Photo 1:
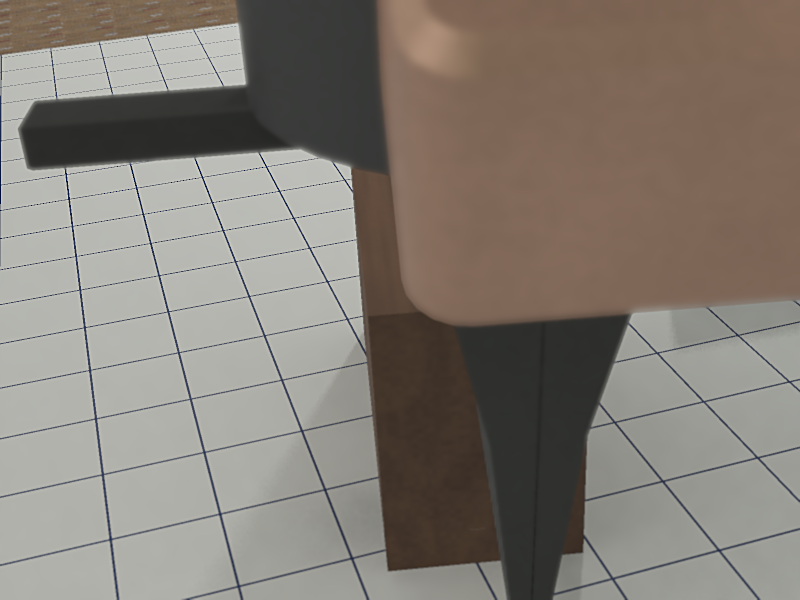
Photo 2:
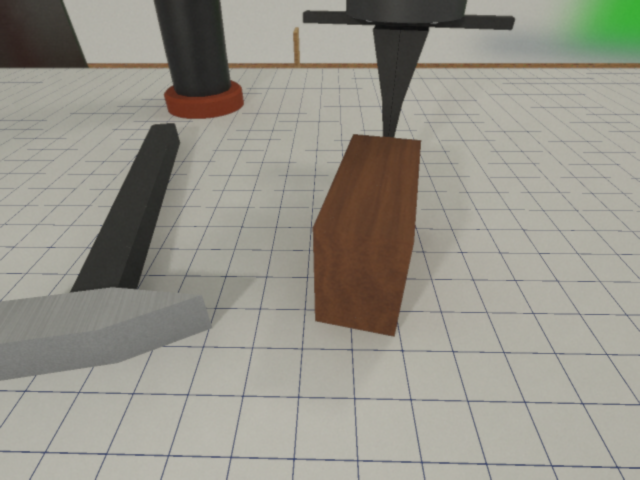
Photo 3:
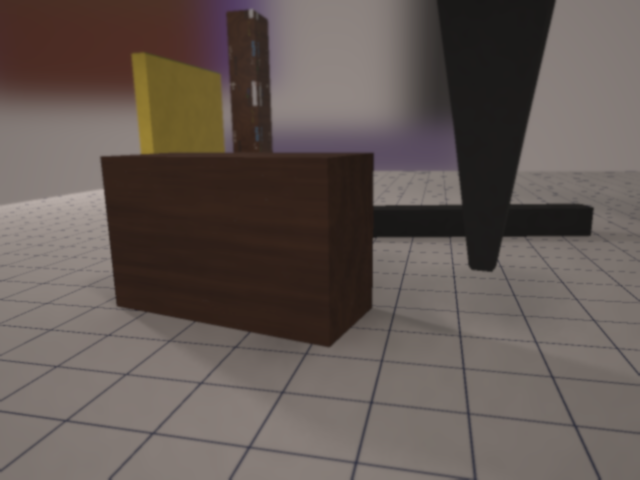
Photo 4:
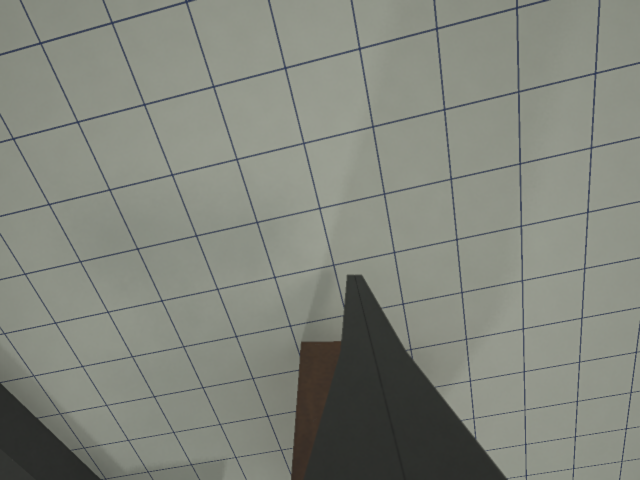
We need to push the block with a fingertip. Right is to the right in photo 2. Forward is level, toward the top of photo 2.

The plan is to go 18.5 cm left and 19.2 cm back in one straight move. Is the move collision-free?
No.
